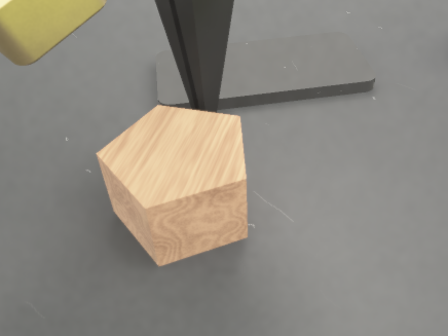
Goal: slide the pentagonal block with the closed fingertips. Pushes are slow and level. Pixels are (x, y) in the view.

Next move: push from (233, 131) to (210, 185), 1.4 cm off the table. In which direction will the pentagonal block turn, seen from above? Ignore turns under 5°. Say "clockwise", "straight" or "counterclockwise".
clockwise

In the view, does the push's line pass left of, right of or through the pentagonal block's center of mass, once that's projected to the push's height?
Right of it

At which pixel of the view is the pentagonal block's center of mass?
(182, 179)

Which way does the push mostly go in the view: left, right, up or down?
down
